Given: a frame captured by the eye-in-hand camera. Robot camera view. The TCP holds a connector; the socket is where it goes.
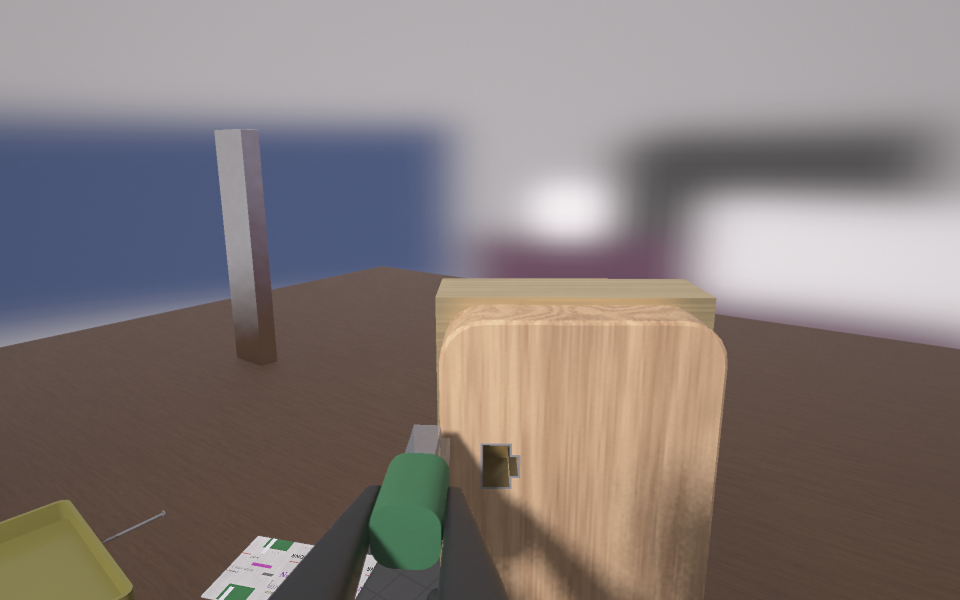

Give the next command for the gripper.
Shift the connector 17.6 mm to the right and 8.4 mm away from the viewer. Then guide it straight in.
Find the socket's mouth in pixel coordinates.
[496, 466]
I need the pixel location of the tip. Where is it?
[427, 446]
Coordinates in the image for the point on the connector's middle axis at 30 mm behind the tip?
[409, 522]
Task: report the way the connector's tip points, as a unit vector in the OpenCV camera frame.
[0.04, -0.22, 0.97]
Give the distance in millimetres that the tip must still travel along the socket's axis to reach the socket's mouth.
7.8 mm
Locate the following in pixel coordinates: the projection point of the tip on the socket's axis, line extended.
[496, 482]
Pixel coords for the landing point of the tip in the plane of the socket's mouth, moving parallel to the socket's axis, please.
[430, 431]
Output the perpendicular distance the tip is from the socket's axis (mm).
19.5 mm
